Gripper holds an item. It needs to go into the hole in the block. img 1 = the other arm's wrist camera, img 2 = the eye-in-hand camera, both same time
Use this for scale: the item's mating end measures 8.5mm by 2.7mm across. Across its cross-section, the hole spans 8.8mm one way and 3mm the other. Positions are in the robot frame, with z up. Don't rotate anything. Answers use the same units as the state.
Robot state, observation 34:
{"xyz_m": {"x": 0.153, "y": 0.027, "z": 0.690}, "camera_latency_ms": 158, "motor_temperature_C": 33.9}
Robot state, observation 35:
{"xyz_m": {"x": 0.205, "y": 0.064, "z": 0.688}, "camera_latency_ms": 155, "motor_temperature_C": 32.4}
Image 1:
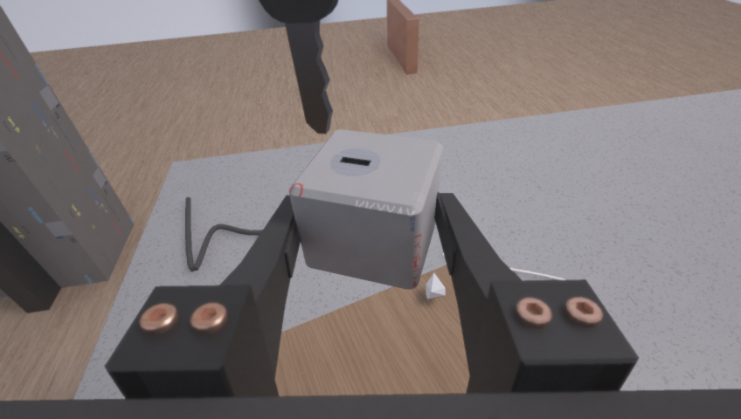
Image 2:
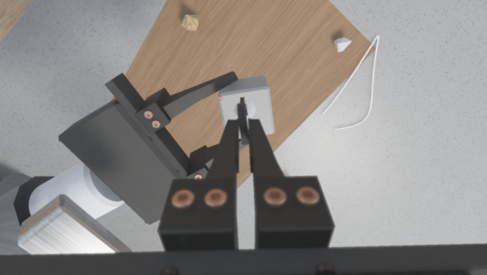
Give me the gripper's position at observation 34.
{"x": 0.153, "y": 0.027, "z": 0.690}
